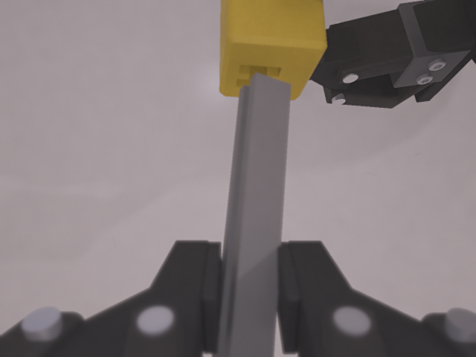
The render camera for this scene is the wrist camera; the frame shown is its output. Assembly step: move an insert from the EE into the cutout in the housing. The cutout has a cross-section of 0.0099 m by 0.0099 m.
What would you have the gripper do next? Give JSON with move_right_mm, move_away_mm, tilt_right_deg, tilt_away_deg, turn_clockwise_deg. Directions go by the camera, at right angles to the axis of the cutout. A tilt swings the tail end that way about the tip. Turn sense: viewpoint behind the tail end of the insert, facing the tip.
{"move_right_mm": -1.6, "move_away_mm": 5.4, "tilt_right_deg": 6, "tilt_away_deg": -2, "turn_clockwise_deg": -17}
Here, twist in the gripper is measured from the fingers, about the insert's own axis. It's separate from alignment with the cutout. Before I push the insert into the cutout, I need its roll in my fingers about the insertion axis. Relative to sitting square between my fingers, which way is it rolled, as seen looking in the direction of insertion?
Clockwise
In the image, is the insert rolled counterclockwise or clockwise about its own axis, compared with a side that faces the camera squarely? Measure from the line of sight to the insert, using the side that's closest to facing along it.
Clockwise
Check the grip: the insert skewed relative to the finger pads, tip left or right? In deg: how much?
Right, 5.3°
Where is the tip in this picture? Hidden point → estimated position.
[264, 87]
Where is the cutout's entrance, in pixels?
[257, 77]
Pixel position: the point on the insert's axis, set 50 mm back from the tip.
[244, 320]
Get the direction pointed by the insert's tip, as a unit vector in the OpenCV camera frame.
[0.10, -0.96, 0.26]
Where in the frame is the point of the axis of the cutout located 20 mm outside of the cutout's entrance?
[259, 153]
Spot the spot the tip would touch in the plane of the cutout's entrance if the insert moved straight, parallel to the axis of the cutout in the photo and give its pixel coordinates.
[264, 64]
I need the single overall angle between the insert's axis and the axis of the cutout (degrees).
6.0°
